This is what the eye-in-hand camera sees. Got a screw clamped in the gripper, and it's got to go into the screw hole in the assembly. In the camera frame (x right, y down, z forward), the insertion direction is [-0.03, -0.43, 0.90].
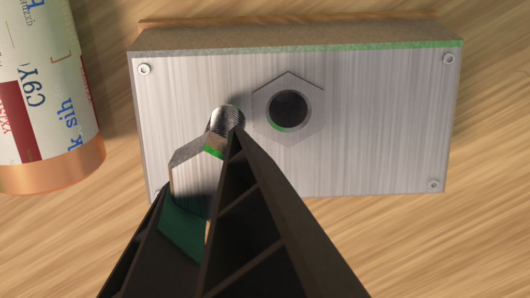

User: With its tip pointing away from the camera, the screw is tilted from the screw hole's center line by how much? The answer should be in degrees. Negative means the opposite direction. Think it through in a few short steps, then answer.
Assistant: Tip at [228, 120]
30 mm back along its center line: [216, 155]
If it were straight, that would be at [225, 161]
The difference has a component of 5.9 px towards the camera
At about 3.21 px/mm, that's 5.9 / 3.21 = 1.8 mm
Its back end leans asin(1.8 / 30) = 3° that way, so its tip points away from the camera
=> 3
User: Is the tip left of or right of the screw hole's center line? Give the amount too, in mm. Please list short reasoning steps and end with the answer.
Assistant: Tip at [228, 120], screw hole at [288, 111]
Gap along the axis ≈ 6.6 mm
Pushed straight in, it lands at [228, 113]
Its miss has a component of 59.6 px left
Scale that way ≈ 2.93 px/mm
Offset = 59.6 / 2.93 = 20.3 mm
=> 20.3 mm left
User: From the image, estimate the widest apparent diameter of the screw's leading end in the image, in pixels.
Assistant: 35
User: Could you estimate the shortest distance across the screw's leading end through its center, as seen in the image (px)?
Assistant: 32
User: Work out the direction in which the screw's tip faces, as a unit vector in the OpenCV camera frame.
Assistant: [0.05, -0.38, 0.93]
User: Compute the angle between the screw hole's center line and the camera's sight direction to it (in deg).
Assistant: 22
